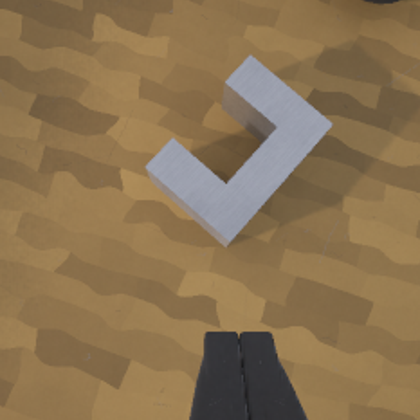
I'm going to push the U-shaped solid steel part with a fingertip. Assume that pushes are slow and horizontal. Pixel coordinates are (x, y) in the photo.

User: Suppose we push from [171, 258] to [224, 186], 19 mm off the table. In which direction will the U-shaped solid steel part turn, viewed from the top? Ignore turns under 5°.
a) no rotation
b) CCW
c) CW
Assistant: a
